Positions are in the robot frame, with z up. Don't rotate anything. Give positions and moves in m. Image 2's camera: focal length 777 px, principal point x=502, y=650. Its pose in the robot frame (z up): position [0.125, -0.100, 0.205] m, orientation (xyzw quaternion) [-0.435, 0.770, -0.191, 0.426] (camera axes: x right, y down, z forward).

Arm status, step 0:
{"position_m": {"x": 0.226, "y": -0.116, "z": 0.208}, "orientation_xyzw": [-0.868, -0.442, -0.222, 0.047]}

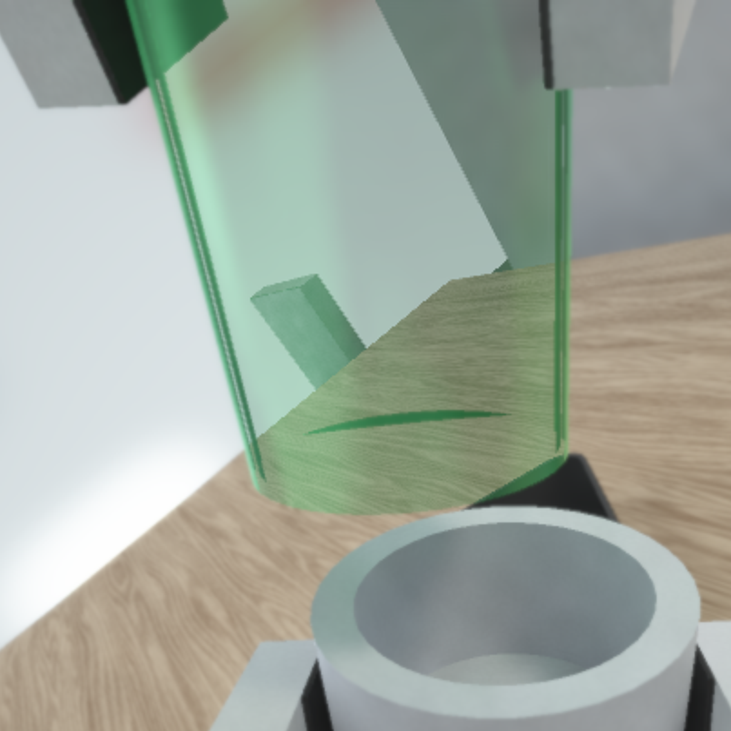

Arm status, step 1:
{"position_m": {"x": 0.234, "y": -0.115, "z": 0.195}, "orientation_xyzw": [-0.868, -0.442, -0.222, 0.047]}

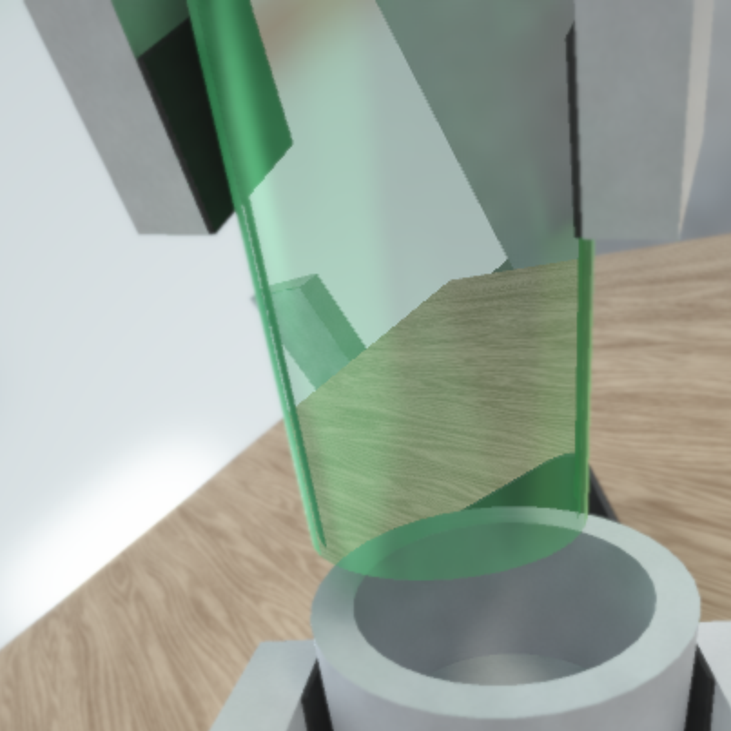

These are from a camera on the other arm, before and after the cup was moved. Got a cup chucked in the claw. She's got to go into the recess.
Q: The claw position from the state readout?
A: {"x": 0.234, "y": -0.115, "z": 0.195}
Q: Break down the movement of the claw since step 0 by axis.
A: {"x": 0.008, "y": 0.001, "z": -0.013}
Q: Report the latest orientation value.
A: [-0.868, -0.442, -0.222, 0.047]
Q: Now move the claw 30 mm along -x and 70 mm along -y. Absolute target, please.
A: {"x": 0.204, "y": -0.185, "z": 0.195}
